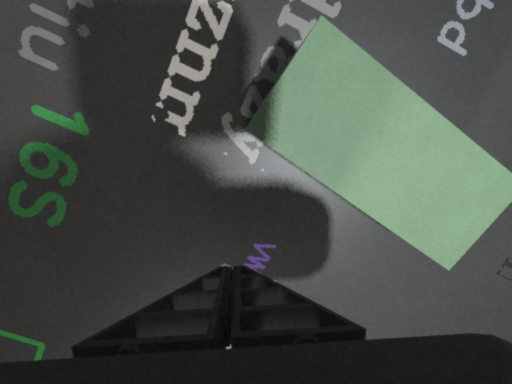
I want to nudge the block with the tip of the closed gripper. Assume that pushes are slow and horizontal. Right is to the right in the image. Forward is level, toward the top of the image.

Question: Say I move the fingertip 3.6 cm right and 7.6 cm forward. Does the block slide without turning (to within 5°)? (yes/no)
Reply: no

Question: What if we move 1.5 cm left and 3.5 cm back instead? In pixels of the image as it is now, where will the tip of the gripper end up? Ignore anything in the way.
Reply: [198, 355]
